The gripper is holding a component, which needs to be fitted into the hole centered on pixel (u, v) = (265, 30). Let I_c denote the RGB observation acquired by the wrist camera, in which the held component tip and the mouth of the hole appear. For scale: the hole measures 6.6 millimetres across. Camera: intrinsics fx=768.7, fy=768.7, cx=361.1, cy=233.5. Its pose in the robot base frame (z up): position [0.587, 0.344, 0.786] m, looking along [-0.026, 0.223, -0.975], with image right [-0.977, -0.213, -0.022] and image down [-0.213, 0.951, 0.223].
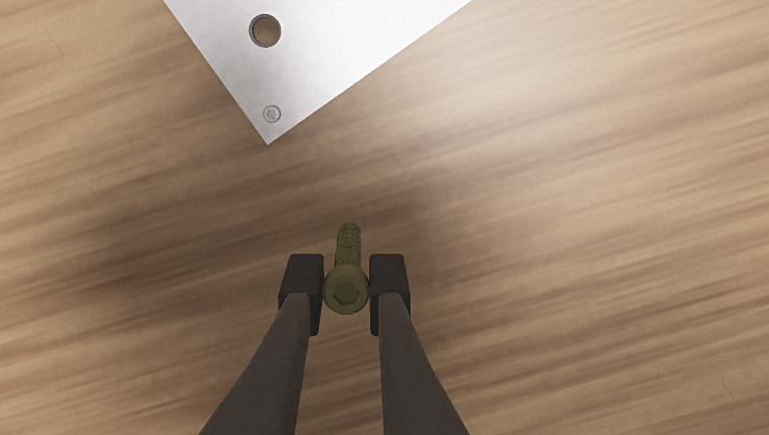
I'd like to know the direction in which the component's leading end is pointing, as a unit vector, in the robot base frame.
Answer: [0.03, -0.04, -1.00]
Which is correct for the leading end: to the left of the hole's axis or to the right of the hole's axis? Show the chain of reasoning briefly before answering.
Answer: Leading end at [349, 233], hole at [265, 30]
Gap along the axis ≈ 3.9 mm
Pushed straight in, it lands at [350, 230]
Its miss has a component of 81.9 px to the right
Scale that way ≈ 4.03 px/mm
Offset = 81.9 / 4.03 = 20.3 mm
So: Right
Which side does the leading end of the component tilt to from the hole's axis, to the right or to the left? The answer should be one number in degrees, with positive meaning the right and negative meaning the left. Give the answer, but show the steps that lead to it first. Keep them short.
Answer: Leading end at [349, 233]
30 mm back along its center line: [347, 271]
If it were straight, that would be at [344, 264]
The difference has a component of 3.1 px to the right
At about 4.72 px/mm, that's 3.1 / 4.72 = 0.7 mm
Its rear end leans asin(0.7 / 30) = 1° that way, so its leading end points to the left
So: -1
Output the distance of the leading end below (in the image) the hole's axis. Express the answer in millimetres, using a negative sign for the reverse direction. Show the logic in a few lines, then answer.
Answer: Leading end at [349, 233], hole at [265, 30]
Gap along the axis ≈ 3.9 mm
Pushed straight in, it lands at [350, 230]
Its miss has a component of 199.0 px toward the bottom of the picture
Scale that way ≈ 4.05 px/mm
Offset = 199.0 / 4.05 = 49.1 mm
So: 49.1
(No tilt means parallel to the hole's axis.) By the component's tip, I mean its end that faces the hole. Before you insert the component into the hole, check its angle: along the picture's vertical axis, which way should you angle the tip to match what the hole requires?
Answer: Down
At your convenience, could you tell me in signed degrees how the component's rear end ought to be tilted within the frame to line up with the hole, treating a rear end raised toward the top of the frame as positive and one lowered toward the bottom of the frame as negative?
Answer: +3°
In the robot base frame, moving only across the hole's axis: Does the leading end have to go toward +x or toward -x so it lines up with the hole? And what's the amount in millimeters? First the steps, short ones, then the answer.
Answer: Move to the right ≈ -20.3 mm, along [-0.98, -0.21, 0.00]
Move toward the bottom of the picture ≈ -49.1 mm, along [-0.21, 0.98, 0.00]
x: -20.3 × -0.98 + -49.1 × -0.21 = 30.2 mm
So: 30.2 mm +x
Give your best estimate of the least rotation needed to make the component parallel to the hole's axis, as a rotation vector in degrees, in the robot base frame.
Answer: [2, 2, 0]
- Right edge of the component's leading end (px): [360, 233]
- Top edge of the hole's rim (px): [264, 16]
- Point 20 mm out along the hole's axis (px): [251, 27]
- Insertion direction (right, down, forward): [0.02, -0.22, 0.97]
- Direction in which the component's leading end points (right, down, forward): [0.00, -0.27, 0.96]
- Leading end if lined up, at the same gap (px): [262, 30]
